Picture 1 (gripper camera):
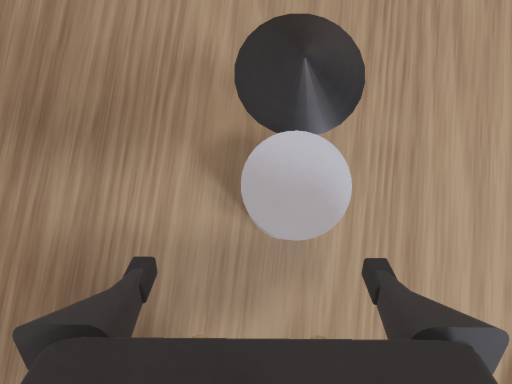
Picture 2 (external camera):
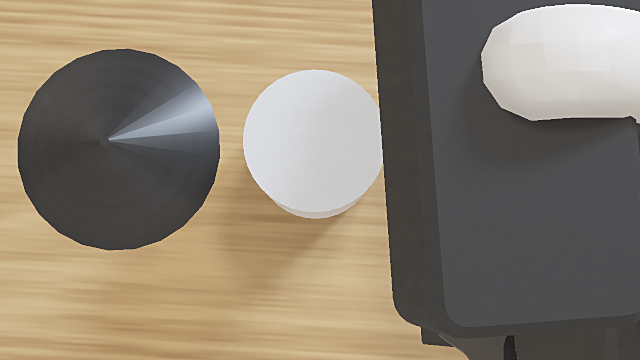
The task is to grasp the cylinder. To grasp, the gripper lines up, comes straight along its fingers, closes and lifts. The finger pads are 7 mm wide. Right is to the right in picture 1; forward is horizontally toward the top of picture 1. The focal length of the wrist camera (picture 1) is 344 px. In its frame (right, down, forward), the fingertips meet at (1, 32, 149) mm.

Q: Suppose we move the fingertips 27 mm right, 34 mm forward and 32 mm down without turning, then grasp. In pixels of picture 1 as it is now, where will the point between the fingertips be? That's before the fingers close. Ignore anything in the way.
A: (310, 195)

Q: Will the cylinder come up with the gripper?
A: Yes

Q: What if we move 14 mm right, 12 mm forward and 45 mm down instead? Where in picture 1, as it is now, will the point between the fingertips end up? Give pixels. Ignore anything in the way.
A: (284, 237)

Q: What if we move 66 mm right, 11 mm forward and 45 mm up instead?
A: (475, 242)
